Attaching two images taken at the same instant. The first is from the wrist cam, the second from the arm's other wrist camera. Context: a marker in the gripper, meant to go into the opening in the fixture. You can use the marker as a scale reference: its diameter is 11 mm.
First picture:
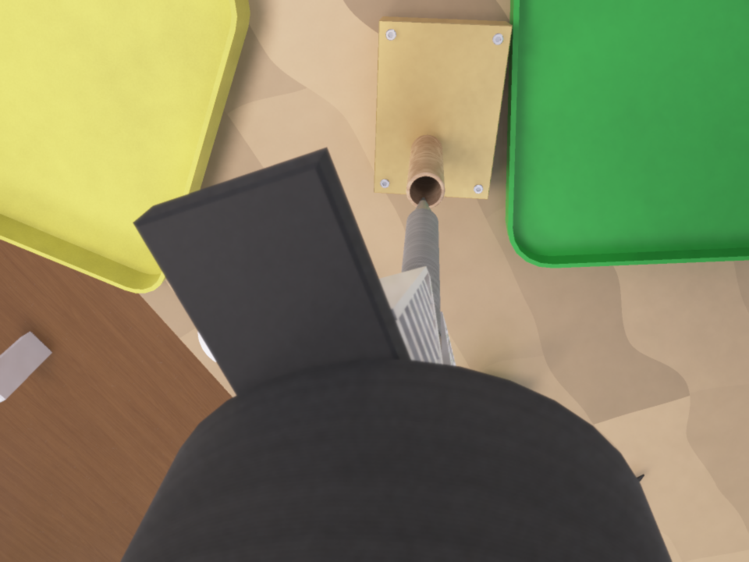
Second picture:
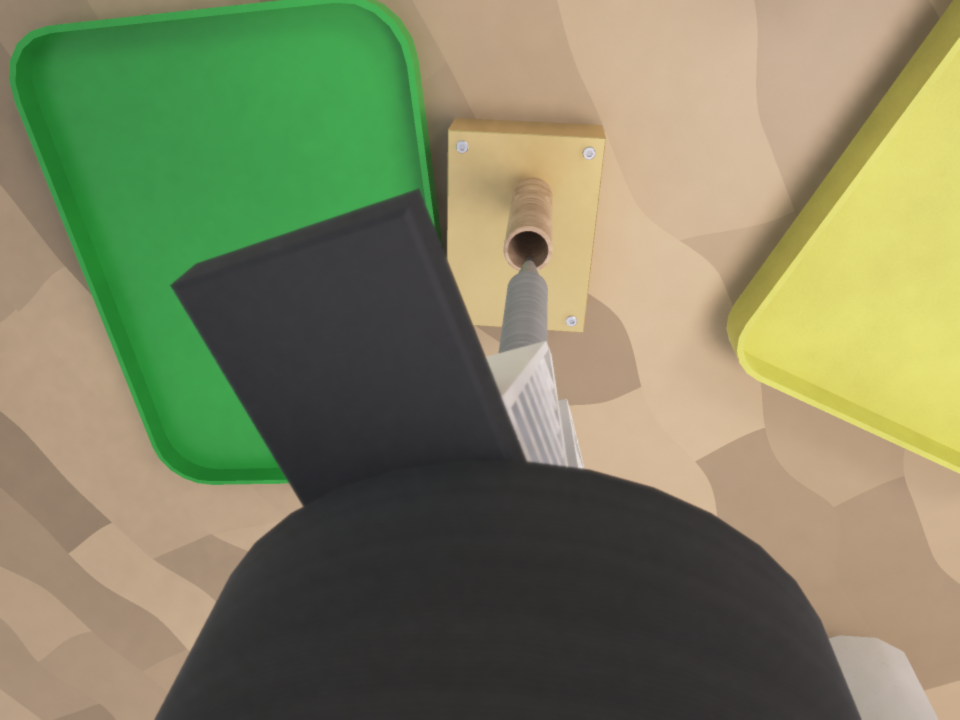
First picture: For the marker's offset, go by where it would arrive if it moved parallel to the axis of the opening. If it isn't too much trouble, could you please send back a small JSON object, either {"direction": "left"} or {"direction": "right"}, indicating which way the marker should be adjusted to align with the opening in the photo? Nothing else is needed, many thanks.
{"direction": "right"}
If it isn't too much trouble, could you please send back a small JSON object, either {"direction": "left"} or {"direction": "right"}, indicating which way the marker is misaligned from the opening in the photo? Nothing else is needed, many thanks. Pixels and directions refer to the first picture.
{"direction": "left"}
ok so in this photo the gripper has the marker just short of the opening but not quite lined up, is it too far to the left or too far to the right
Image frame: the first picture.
too far to the left
